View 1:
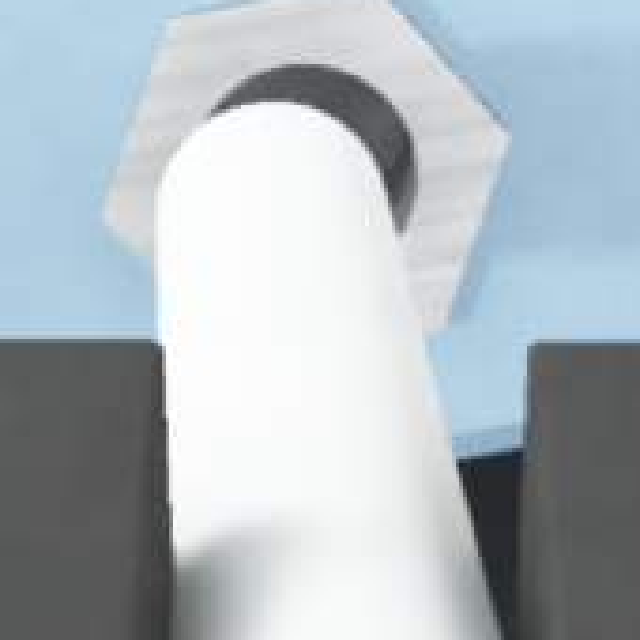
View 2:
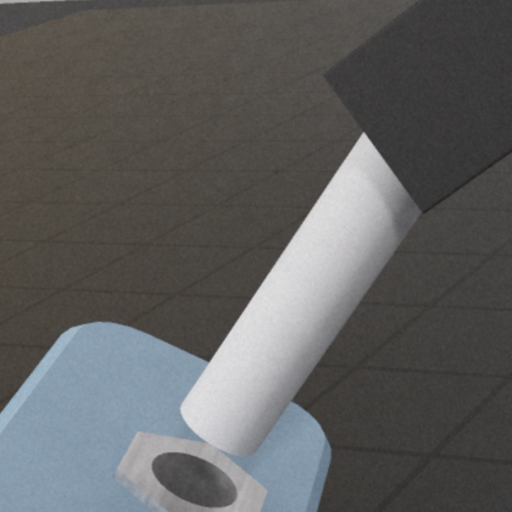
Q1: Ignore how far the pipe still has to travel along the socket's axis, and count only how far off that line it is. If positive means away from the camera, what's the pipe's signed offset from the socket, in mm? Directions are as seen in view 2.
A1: -1.5 mm
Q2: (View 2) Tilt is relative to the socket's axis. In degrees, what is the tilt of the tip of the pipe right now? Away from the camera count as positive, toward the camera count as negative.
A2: -2.6°
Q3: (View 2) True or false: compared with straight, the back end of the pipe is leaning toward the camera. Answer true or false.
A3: false
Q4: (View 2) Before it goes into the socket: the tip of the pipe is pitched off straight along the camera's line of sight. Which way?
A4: Toward the lens
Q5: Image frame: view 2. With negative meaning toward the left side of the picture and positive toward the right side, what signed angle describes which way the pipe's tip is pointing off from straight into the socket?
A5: -7.1°
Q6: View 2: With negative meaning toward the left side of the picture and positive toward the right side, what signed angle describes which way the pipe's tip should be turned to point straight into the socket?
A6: +7.1°
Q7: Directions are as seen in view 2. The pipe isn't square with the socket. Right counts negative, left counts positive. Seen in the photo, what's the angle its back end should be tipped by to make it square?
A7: 7.1°
